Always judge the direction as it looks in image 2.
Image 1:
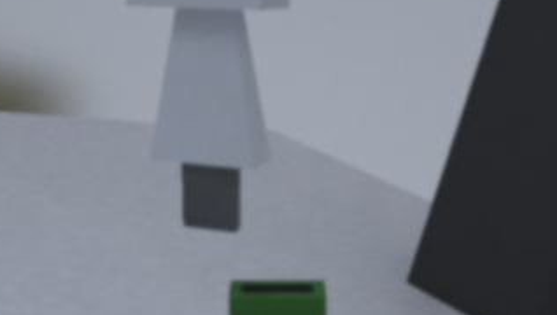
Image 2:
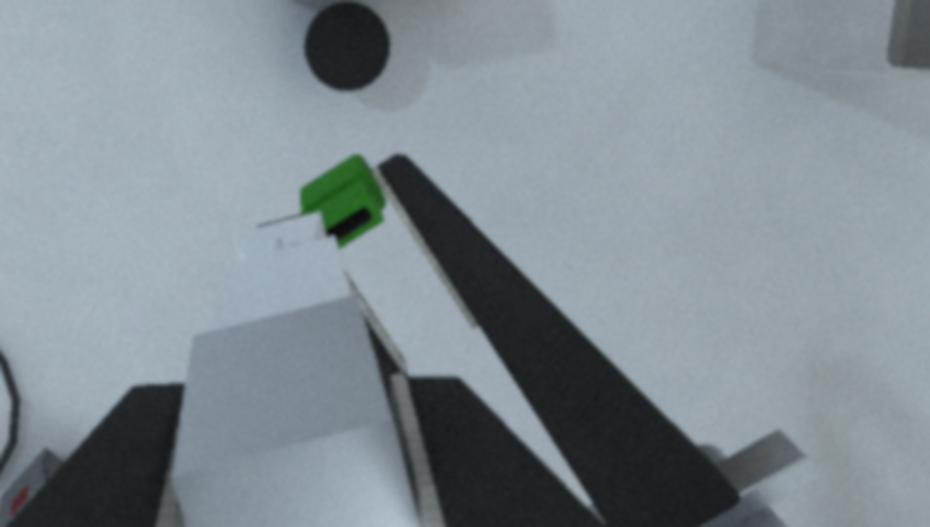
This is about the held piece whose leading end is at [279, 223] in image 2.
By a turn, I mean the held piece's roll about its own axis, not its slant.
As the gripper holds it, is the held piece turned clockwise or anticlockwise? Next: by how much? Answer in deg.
Anticlockwise, 13°
